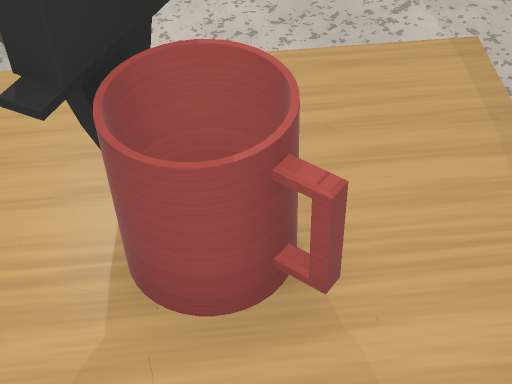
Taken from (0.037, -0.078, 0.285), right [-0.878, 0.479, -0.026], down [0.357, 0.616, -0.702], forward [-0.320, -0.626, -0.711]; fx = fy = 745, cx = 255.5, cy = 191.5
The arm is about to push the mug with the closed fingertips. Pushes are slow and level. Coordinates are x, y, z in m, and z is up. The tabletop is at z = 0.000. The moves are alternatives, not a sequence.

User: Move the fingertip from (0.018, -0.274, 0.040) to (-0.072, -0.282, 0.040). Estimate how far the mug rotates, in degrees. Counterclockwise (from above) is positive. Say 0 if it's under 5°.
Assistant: 30

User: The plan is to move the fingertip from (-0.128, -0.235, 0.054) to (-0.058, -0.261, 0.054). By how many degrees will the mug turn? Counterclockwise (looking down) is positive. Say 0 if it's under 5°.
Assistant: -28

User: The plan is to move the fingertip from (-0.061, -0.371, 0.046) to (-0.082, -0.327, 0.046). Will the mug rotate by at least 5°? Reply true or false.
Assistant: true
